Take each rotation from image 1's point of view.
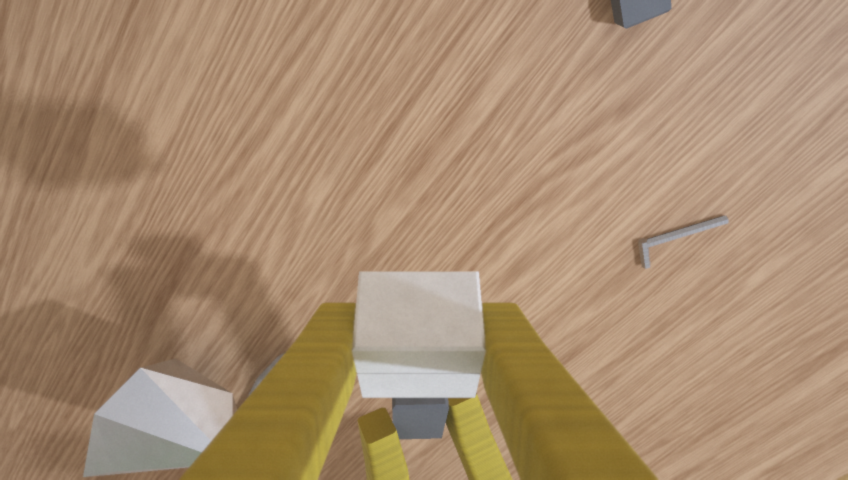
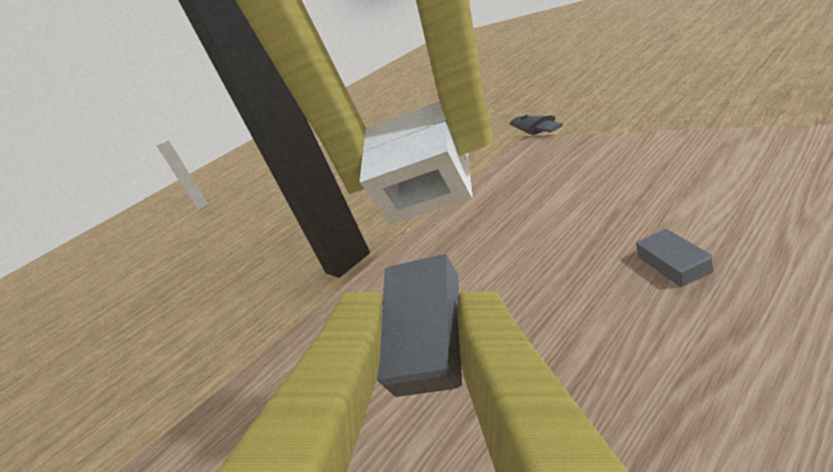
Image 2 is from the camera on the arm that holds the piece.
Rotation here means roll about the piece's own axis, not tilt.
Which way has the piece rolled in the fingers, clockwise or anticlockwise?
clockwise
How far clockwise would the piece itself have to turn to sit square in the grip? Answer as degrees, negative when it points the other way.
-22.3
